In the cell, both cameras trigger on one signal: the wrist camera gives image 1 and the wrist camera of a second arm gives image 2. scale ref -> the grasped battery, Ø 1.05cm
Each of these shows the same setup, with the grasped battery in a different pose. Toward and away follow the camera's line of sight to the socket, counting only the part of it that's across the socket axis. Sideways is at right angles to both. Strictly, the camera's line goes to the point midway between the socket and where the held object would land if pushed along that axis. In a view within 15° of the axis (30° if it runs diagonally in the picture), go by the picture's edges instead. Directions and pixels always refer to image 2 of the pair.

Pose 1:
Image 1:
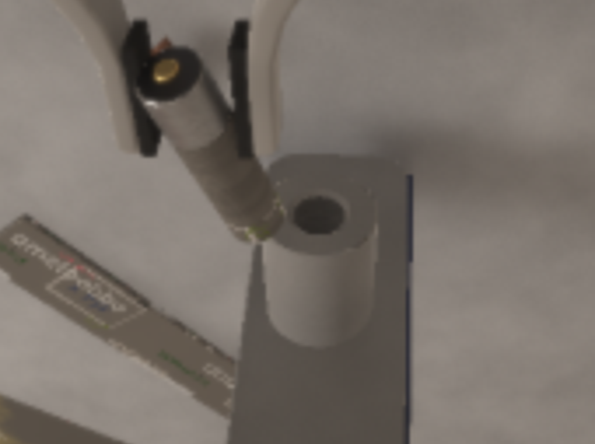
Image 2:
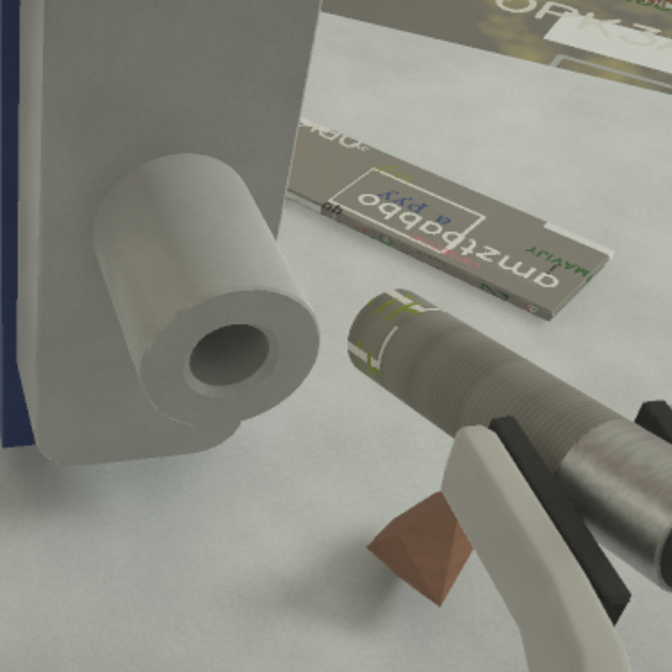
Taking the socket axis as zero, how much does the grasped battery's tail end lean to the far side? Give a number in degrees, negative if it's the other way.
-7.8

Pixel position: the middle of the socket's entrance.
(231, 361)

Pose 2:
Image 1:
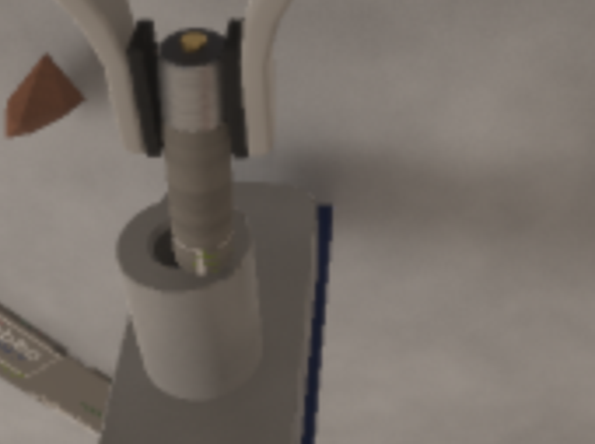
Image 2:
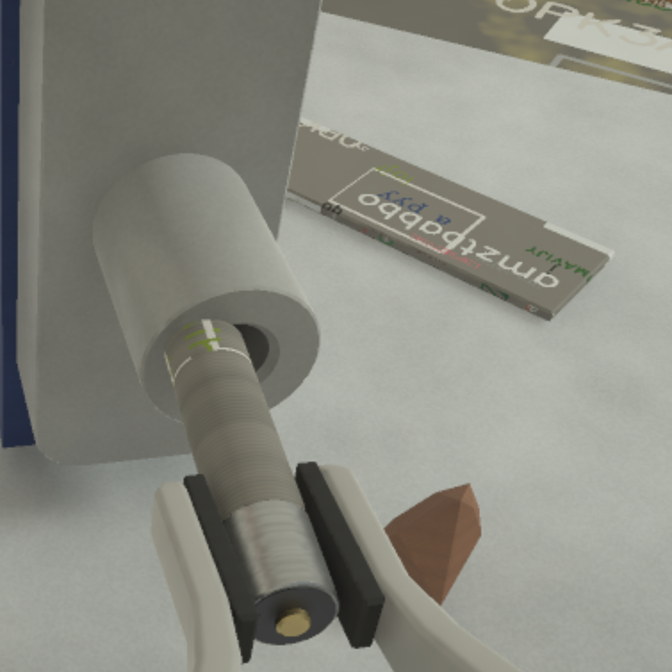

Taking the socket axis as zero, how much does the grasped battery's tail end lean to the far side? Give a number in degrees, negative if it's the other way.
-2.5

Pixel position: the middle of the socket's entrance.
(231, 361)

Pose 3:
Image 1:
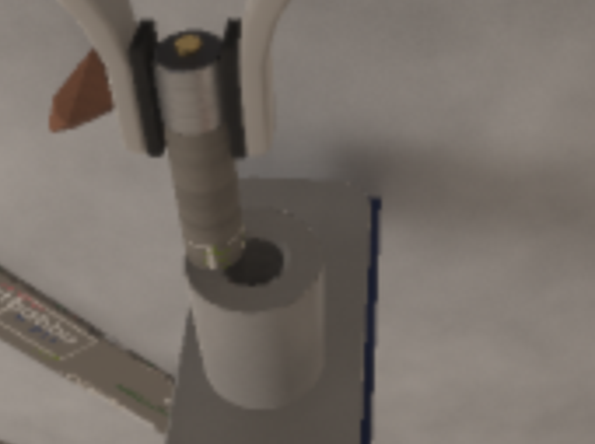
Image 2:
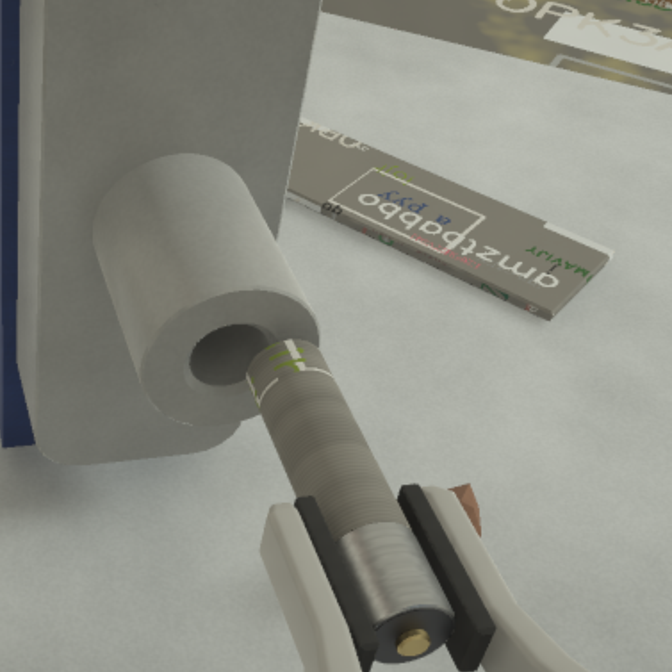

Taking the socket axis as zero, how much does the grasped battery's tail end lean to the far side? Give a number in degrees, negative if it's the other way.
-0.5

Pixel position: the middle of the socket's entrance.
(231, 361)

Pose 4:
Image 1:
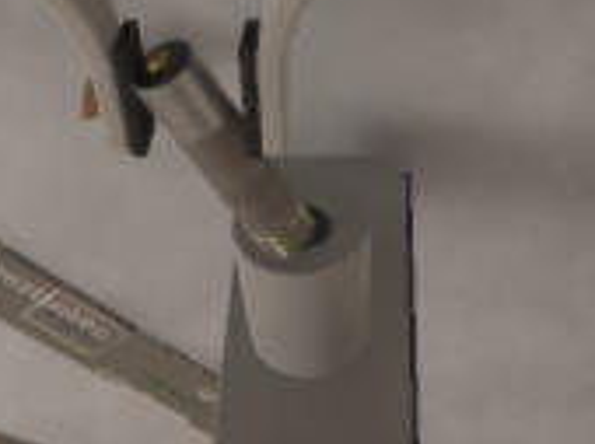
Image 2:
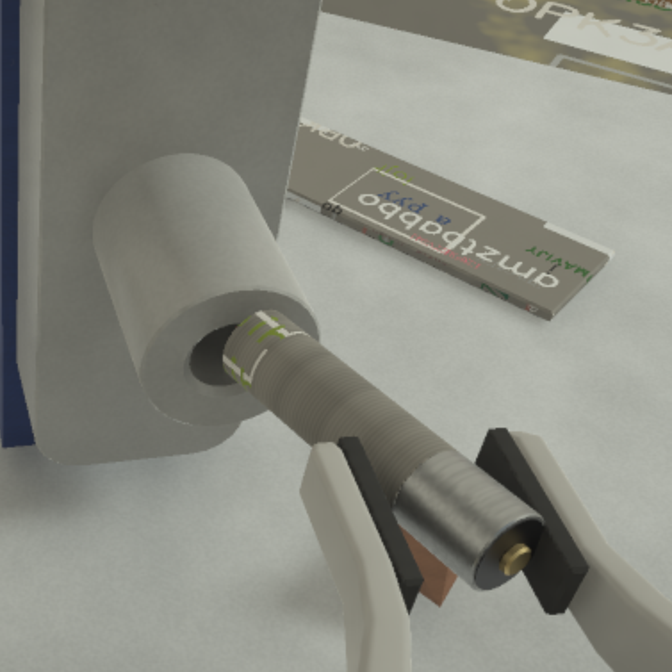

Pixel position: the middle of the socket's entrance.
(231, 361)
